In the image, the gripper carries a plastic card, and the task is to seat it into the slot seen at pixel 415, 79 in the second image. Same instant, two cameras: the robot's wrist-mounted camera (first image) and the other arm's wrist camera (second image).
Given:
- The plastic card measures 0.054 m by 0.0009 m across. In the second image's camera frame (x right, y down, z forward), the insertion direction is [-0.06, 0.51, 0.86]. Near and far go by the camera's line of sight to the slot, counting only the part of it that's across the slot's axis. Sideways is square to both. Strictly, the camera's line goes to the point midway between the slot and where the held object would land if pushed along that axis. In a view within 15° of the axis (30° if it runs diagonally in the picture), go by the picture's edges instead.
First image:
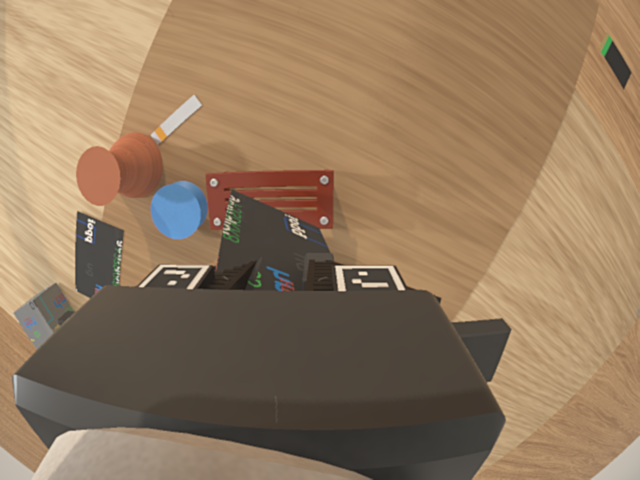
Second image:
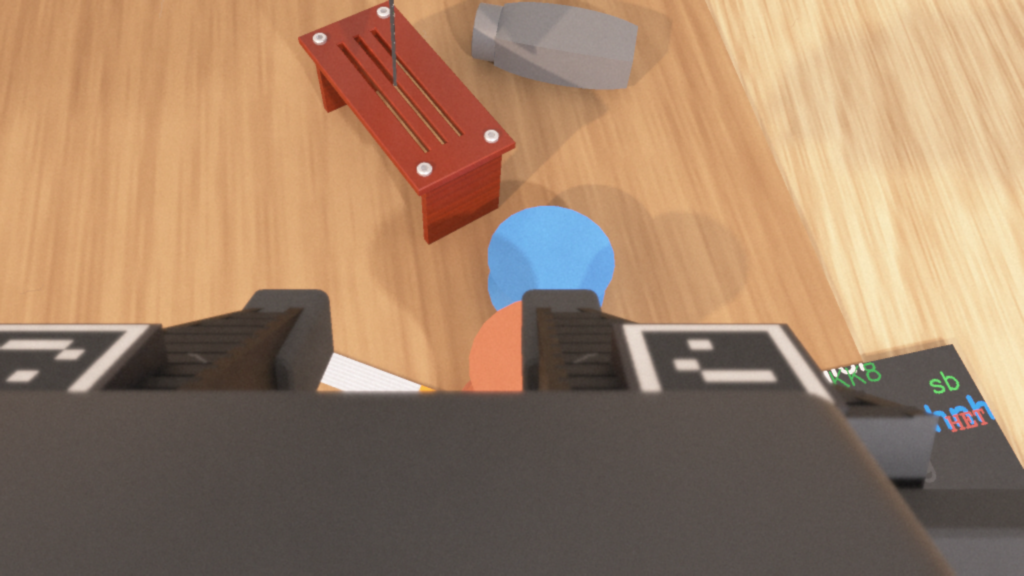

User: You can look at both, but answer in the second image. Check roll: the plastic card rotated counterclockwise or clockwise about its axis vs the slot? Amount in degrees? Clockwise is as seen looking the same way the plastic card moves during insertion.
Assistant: 29° clockwise
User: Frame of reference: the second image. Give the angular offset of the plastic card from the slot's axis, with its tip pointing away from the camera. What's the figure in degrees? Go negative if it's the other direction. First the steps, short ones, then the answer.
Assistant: If it were straight, the plastic card would be seen about 48° from end-on
It's seen about 61° from end-on
Its tail end leans 61 - 48 = 13° away from the camera, so its tip points towards the camera
So: -13
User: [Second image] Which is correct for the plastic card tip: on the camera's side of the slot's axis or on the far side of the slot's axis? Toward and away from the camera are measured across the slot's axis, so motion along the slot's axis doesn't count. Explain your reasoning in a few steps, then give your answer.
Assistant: The second image: tip at [393, 38], slot at [415, 79]
The first image: tip at [276, 209], slot at [270, 209]
Let g be the gap along the axis, d the offset away from the second image's camera, and s the offset to the right in the second image
s ≈ -5.9 mm
In the second image it looks 12.7 mm out along the axis: 0.71 g + 0.71 d + 0.01 s = 12.7
In the first image it looks 3.1 mm across the axis (right is positive): 1.0 d + 0.06 s = 3.1
Solving: g = 14.5 mm, d = 3.5 mm
So: far side
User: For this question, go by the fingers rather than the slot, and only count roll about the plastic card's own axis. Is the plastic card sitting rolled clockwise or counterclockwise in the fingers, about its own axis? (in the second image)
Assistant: clockwise
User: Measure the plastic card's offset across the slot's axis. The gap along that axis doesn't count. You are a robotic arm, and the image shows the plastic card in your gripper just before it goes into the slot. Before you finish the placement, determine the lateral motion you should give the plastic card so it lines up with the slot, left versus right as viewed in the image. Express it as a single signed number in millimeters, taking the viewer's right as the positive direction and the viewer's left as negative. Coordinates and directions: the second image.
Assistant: +5.9 mm
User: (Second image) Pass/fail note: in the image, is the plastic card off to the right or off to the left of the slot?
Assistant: Off to the left
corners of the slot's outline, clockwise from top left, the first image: [226, 208], [315, 207], [315, 210], [226, 211]
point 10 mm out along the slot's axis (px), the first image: [267, 213]
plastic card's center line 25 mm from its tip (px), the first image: [280, 228]
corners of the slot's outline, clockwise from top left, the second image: [370, 31], [375, 29], [463, 131], [458, 134]
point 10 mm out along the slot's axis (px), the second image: [413, 56]
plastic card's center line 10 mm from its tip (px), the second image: [392, 8]
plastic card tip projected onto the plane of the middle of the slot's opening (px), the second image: [396, 72]
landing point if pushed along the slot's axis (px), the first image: [279, 203]
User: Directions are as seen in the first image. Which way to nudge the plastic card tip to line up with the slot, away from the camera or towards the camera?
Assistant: away
